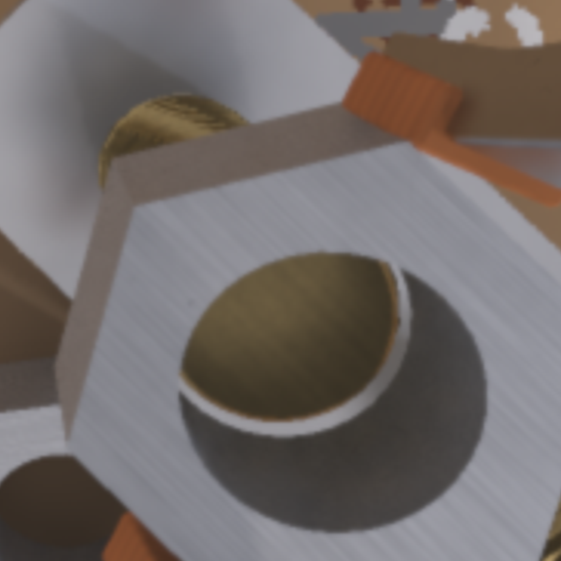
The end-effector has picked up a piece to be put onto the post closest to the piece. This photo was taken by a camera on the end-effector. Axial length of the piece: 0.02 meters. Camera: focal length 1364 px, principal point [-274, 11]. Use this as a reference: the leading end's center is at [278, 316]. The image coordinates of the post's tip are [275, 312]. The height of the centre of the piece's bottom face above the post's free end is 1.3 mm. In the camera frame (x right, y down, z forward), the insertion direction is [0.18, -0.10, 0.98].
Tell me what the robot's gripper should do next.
It's lined up and straight, so slide it straight on.
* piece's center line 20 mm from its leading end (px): [328, 391]
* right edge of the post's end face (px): [393, 319]
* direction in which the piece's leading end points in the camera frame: [0.18, -0.10, 0.98]
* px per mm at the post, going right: 10.7
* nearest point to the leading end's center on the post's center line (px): [278, 316]
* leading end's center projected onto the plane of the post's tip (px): [275, 312]
